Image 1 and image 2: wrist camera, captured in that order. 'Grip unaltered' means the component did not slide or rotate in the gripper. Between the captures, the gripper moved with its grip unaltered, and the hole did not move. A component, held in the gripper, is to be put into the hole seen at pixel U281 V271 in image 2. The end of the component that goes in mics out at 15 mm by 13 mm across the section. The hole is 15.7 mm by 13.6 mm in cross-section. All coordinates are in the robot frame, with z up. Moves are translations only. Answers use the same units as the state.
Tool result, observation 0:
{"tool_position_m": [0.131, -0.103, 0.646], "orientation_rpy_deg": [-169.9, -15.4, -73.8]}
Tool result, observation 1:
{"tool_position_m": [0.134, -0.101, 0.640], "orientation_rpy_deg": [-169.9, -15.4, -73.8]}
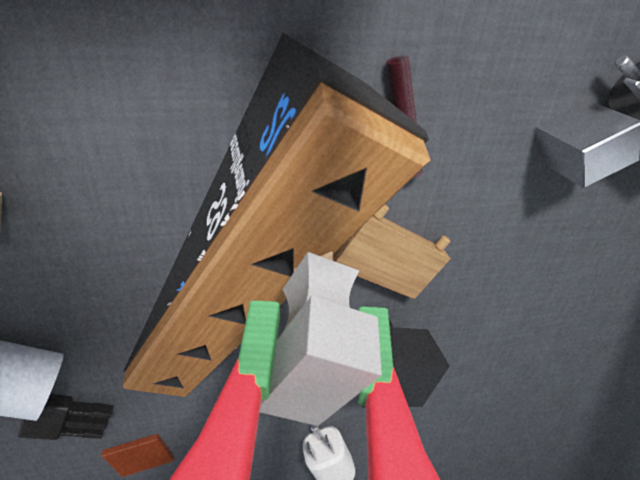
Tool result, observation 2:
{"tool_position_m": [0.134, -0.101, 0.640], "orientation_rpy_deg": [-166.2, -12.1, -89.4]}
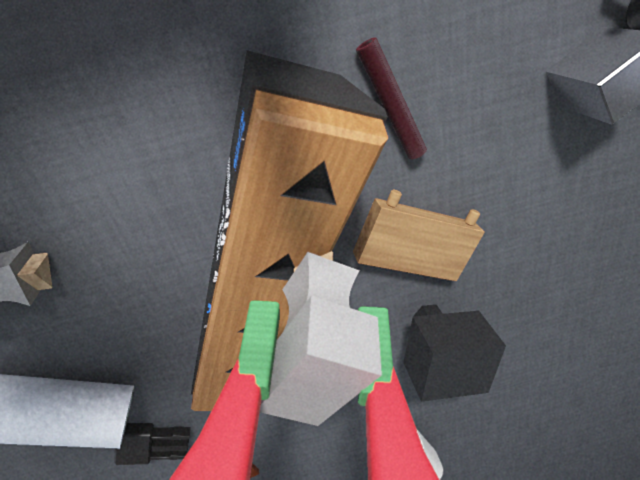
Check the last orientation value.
[-166.2, -12.1, -89.4]
